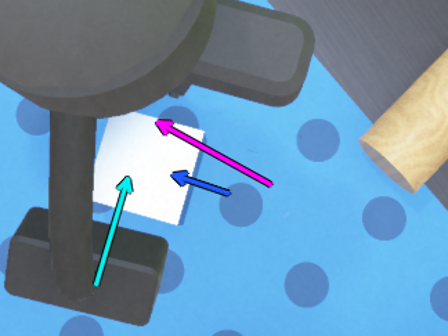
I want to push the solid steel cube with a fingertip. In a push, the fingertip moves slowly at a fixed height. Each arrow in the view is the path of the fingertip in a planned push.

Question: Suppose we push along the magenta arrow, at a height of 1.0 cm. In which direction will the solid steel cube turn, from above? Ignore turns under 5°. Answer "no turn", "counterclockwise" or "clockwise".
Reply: counterclockwise
